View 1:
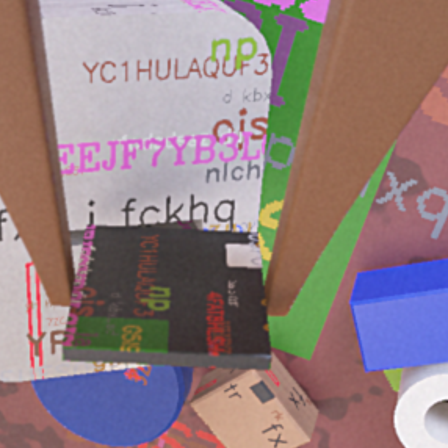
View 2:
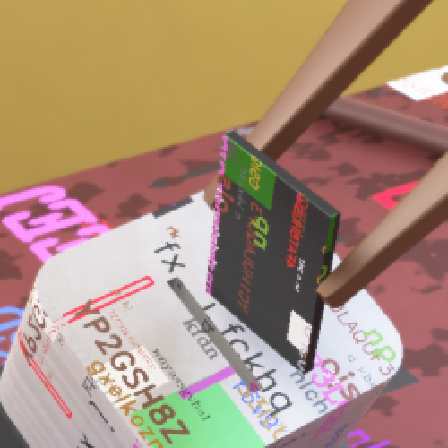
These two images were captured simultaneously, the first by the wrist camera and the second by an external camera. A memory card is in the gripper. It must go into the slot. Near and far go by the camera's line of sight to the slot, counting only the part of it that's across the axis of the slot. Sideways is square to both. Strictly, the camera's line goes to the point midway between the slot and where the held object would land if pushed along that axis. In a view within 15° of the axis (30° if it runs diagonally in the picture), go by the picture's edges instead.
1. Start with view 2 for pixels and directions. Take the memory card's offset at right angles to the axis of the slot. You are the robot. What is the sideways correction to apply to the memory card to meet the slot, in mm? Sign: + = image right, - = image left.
-5.9 mm
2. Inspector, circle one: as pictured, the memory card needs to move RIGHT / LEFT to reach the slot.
Left
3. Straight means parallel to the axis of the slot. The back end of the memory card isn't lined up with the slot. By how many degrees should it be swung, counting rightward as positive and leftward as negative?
+16°
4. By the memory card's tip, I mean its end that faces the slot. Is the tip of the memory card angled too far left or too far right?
Too far right
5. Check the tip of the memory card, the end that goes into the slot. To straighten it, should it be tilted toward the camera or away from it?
Away from it
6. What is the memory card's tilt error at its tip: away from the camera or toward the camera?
The tip is off by 7° toward the camera.
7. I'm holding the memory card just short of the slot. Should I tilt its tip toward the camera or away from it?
Away from the camera.
